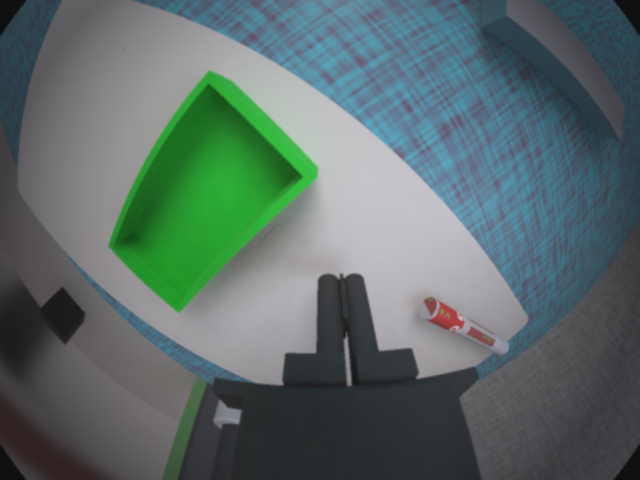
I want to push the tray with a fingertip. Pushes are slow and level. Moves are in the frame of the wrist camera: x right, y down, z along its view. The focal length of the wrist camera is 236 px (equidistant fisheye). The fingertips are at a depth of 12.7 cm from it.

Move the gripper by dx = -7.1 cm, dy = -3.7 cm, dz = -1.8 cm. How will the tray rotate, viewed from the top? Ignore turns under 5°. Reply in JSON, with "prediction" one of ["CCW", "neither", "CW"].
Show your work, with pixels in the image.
The push goes from (340, 284) to (202, 216).
In the image, it goes mostly left.
The center of mass is at (194, 206). Projected to the push's height, it's at (190, 210).
The push's line passes through the center of mass.
Pushing left, through the center of mass, slides it with almost no turn.
Answer: {"prediction": "neither"}

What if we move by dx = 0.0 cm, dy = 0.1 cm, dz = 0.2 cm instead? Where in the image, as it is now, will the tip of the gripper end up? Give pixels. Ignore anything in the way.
(340, 286)
